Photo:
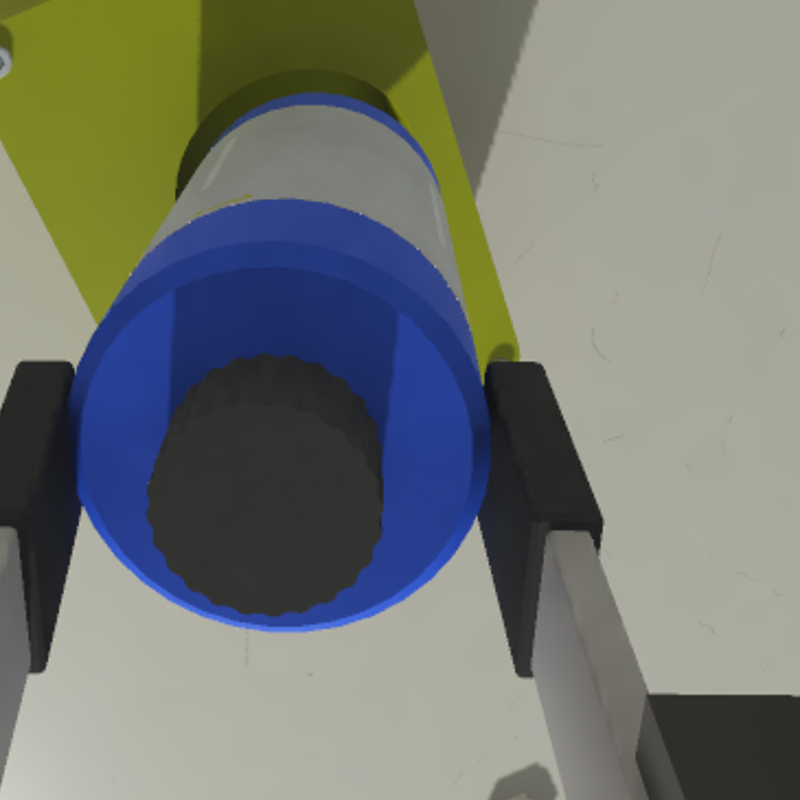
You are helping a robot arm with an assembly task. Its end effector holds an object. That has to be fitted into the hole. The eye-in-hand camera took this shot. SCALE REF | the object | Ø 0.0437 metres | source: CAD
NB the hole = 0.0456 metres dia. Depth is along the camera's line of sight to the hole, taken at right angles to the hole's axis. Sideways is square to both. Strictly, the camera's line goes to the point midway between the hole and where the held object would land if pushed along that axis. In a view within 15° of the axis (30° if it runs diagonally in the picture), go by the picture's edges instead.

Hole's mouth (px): (299, 188)
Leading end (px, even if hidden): (316, 214)
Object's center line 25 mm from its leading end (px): (309, 255)
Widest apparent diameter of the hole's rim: 251 px
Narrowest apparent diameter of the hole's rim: 219 px
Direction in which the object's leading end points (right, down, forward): [0.10, -0.28, 0.95]
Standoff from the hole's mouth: 0.010 m
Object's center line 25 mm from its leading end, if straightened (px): (353, 284)
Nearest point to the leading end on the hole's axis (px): (311, 211)
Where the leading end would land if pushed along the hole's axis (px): (303, 191)

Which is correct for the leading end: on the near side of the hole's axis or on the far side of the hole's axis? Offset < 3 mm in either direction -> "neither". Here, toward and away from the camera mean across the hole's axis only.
neither

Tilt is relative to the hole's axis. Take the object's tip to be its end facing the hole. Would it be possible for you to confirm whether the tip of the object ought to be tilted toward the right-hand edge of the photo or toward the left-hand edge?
It ought to be tilted toward the left-hand edge.

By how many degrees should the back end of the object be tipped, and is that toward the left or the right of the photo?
9°, toward the right.

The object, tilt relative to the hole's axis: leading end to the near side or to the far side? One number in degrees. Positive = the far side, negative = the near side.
18

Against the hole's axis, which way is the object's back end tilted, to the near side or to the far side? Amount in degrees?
18° to the near side
